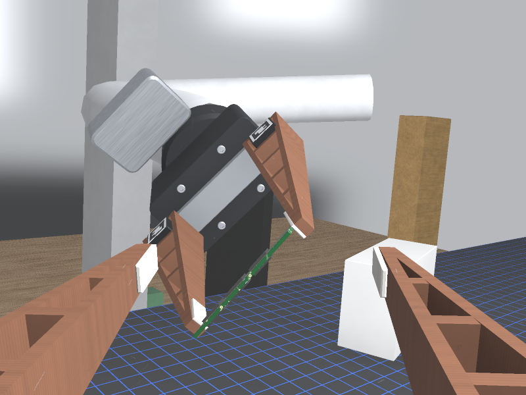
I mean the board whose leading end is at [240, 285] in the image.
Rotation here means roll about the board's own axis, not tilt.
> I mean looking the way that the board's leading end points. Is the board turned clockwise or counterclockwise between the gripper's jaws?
clockwise
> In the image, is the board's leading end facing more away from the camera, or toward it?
toward
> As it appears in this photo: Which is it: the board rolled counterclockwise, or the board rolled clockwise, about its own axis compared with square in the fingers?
counterclockwise
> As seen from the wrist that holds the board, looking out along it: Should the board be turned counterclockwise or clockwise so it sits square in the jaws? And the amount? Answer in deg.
5° counterclockwise
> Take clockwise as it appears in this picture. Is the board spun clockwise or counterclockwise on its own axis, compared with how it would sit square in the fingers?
counterclockwise
